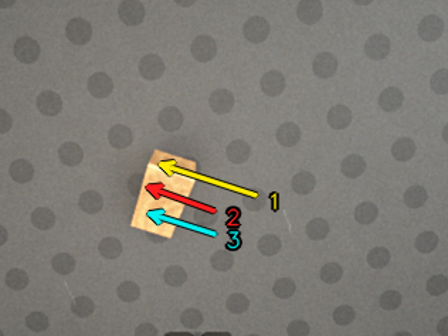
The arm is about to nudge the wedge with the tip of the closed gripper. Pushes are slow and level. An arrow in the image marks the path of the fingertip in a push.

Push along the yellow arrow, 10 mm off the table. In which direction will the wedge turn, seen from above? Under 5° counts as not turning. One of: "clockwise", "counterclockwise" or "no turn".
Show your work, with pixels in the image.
The push goes from (255, 195) to (161, 164).
In the image, it goes mostly left.
The center of mass is at (165, 188).
The push's line passes above the center of mass.
Pushing left, above the center of mass, turns it counterclockwise.
Answer: counterclockwise
